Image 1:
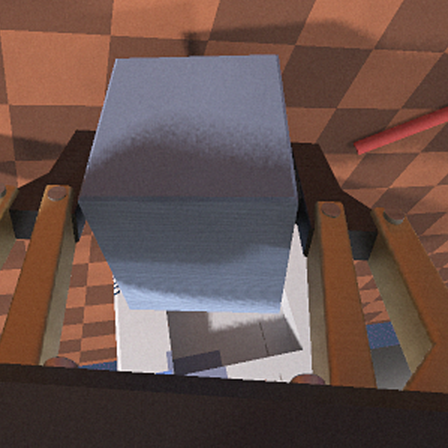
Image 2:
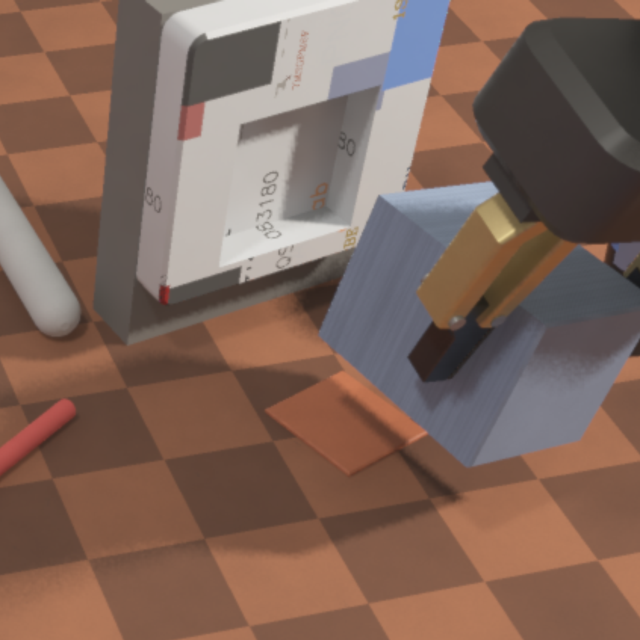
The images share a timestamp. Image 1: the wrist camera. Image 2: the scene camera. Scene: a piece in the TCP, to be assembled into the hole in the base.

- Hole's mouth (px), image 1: (225, 294)
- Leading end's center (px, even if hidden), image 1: (205, 241)
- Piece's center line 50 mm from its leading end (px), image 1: (196, 163)
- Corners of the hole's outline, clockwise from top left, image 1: (158, 247), (265, 228), (303, 349), (174, 376)
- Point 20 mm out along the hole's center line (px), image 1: (227, 277)
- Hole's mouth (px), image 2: (298, 178)
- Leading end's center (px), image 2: (403, 257)
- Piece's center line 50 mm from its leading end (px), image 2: (512, 346)
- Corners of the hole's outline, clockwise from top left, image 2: (240, 124), (381, 84), (350, 226), (218, 267)
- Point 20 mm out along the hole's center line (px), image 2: (333, 208)
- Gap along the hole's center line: 46.9 mm
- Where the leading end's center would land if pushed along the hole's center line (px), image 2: (316, 184)
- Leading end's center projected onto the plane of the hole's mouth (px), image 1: (204, 287)
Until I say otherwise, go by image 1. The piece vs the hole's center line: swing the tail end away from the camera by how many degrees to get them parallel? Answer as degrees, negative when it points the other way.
-0.8
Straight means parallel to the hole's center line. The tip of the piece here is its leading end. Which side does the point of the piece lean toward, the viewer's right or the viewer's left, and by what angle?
The viewer's right, 3.9°
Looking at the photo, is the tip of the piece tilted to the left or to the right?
To the right.
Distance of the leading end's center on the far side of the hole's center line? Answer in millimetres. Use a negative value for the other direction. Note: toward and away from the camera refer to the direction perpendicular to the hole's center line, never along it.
2.2
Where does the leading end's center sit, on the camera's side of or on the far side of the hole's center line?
Far side
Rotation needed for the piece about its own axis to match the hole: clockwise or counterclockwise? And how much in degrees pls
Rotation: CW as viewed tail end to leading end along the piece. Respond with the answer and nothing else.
Counterclockwise, 13.0 degrees
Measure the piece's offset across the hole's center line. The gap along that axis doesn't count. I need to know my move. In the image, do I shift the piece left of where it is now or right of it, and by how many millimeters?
Right of it, 9.5 mm
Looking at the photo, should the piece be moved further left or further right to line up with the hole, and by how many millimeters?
Further right, 9.5 mm
